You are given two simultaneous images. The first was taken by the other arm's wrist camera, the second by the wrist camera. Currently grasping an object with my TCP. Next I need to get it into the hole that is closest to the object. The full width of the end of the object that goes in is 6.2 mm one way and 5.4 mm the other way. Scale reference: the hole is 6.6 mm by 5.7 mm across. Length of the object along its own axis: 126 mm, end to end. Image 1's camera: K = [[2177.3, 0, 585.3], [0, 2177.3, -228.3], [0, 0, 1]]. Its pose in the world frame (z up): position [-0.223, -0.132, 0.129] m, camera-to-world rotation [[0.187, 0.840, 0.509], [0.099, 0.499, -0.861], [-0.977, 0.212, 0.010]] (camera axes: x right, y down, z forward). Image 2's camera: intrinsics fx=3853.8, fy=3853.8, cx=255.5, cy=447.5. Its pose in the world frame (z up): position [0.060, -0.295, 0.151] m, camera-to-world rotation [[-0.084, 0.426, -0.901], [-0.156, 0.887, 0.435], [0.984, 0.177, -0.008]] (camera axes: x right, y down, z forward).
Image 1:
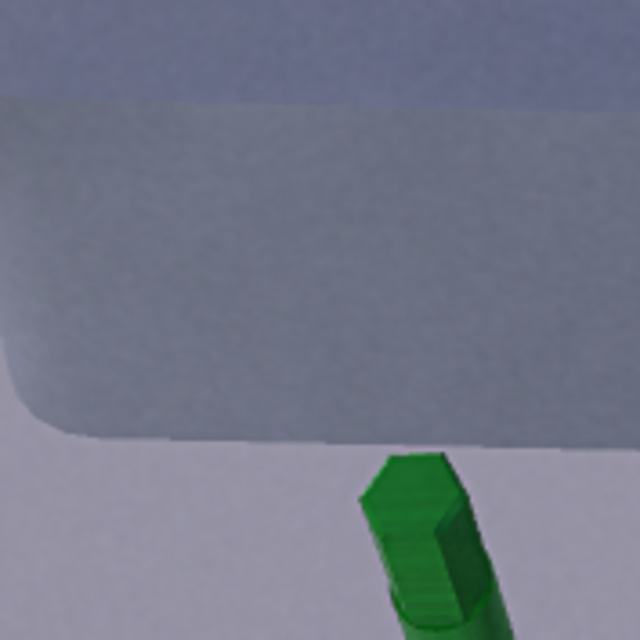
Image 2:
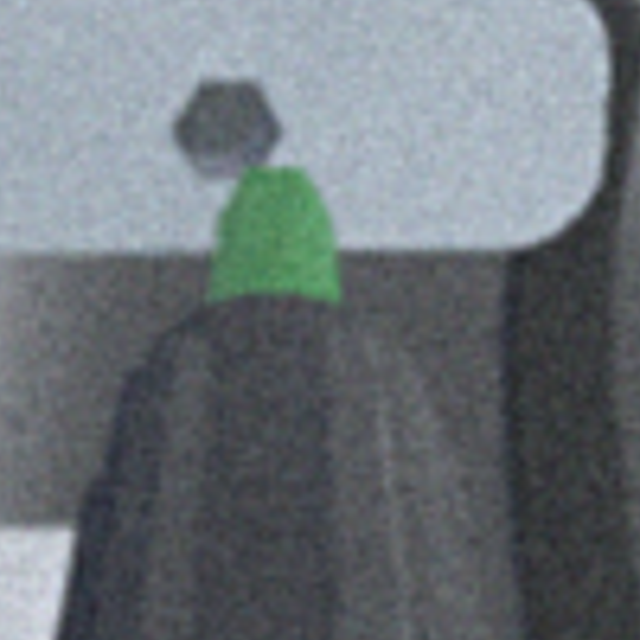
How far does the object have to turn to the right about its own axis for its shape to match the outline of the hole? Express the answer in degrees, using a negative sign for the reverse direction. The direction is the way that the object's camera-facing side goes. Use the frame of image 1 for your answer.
+1
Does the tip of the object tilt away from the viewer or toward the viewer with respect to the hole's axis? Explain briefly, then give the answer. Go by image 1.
Tip at (411, 493)
10 mm back along its center line: (441, 580)
If it were straight, that would be at (417, 589)
The difference has a component of 5.9 px away from the viewer
At about 15.82 px/mm, that's 5.9 / 15.82 = 0.4 mm
Its rear end leans asin(0.4 / 10) = 2° that way, so its tip points toward the viewer
Answer: toward
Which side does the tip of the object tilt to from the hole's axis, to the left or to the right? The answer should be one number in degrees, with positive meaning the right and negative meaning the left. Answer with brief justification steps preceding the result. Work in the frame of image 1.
Tip at (411, 493)
10 mm back along its center line: (441, 580)
If it were straight, that would be at (417, 589)
The difference has a component of 24.5 px to the right
At about 17.22 px/mm, that's 24.5 / 17.22 = 1.4 mm
Its rear end leans asin(1.4 / 10) = 8° that way, so its tip points to the left
Answer: -8
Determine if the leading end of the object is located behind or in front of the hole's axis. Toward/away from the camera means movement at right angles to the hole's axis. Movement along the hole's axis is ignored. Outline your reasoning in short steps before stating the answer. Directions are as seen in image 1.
Image 1: tip at (411, 493), hole at (428, 332)
Image 2: tip at (274, 216), hole at (226, 131)
Let g be the gap along the axis, d the offset away from image 1's camera, and s the offset to the right in image 1
s ≈ -1.3 mm
In image 1 it looks 8.6 mm out along the axis: 0.59 g - 0.81 d - 0.01 s = 8.6
In image 2 it looks 0.0 mm across the axis (right is positive): 0.59 d - 0.81 s = 0.0
Solving: g = 12.1 mm, d = -1.8 mm
Answer: in front
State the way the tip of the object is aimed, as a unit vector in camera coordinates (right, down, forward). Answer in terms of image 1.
[-0.12, -0.73, -0.67]
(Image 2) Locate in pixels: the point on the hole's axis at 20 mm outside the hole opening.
(274, 217)
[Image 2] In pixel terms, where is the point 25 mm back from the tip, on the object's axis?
(273, 316)
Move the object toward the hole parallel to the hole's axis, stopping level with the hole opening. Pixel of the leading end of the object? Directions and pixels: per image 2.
(245, 164)
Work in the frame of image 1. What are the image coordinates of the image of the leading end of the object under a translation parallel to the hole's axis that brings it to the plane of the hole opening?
(404, 362)
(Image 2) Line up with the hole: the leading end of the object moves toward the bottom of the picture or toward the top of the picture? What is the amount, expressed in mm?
1.9 mm up
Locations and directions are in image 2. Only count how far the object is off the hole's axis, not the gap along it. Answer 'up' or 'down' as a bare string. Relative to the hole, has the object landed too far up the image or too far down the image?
down
